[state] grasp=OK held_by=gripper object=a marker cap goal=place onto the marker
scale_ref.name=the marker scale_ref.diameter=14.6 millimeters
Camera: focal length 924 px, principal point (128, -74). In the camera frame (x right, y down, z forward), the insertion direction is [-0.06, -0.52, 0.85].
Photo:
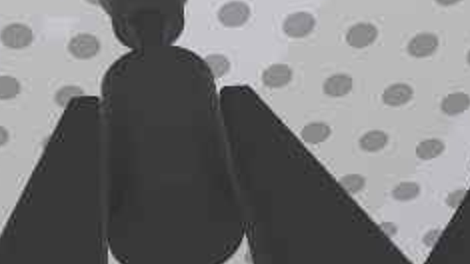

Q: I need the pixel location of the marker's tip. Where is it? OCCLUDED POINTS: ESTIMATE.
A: (151, 46)
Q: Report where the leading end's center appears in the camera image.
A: (157, 88)
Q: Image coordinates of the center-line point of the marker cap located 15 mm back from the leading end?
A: (166, 154)
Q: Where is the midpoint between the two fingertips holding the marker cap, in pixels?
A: (161, 119)
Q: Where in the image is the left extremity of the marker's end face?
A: (139, 48)
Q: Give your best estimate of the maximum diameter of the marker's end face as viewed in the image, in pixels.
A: 25
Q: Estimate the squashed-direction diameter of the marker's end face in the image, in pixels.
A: 19
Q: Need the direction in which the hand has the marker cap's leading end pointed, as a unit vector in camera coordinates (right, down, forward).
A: [-0.05, -0.50, 0.86]
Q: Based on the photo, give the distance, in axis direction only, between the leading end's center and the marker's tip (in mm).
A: 12.1
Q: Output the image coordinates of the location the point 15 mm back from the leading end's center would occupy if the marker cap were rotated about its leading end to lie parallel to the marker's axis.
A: (166, 156)
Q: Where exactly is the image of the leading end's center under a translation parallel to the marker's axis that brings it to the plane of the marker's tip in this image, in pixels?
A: (151, 42)
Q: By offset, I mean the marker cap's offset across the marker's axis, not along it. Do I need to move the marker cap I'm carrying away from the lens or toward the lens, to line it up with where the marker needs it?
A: I need to move it away from the lens.
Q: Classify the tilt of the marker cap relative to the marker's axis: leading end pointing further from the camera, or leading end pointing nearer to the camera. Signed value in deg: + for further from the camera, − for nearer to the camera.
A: 1
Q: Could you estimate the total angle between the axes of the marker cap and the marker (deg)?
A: 1
